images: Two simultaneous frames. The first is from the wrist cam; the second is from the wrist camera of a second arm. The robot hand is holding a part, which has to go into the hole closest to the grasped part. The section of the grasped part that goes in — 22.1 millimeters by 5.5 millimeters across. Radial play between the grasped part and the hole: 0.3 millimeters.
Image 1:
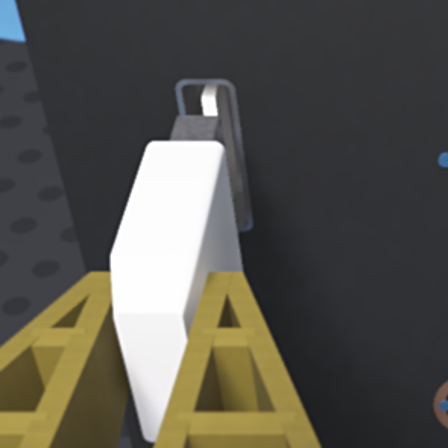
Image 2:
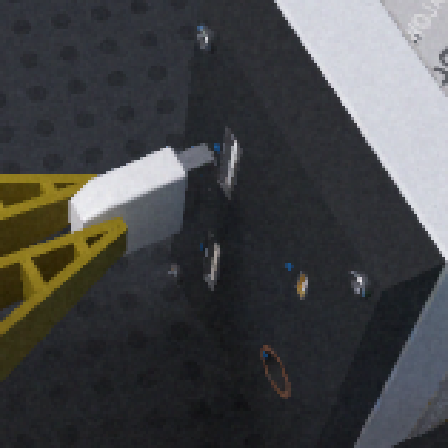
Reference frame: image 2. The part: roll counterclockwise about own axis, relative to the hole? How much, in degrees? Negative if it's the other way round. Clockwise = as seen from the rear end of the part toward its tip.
0.0

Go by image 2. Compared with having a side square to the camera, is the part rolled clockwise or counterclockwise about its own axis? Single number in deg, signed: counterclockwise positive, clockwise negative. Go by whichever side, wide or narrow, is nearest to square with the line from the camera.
28.4
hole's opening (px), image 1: (216,159)
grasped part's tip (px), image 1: (210,187)
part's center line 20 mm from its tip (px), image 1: (184,289)
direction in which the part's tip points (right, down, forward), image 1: [0.00, -0.66, 0.75]
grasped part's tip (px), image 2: (206,176)
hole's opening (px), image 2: (228,166)
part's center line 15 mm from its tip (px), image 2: (151,200)
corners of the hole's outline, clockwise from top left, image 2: (227,128), (239,148), (230,201), (218,182)
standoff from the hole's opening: 0.61 cm
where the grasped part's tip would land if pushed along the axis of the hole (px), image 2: (228,166)
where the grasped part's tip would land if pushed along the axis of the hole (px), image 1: (216,160)
